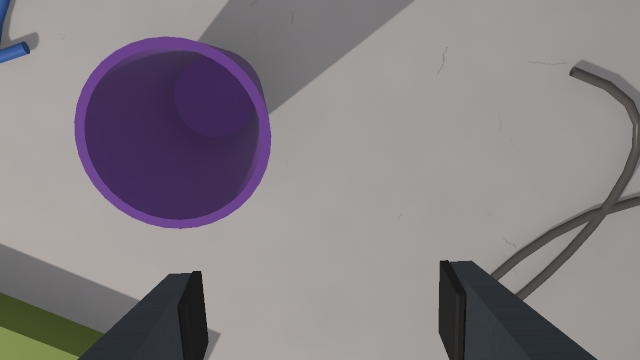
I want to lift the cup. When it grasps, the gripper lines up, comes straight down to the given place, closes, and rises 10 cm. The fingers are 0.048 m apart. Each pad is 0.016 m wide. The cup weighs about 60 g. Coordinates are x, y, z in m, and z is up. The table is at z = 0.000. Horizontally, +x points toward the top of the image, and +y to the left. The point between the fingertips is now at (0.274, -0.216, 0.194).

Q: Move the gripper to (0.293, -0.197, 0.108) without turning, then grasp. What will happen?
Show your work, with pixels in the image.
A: Open fingertips: (191, 130) and (334, 124)
Their height above the table: 0.108 m
Way in: clear.
Between the pads: nothing. They close 0.009 m short of it.
Answer: The fingers miss it, and close on air.

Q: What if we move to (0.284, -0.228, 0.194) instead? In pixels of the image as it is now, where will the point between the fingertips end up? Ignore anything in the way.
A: (381, 255)

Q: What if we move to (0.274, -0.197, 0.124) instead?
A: (258, 197)
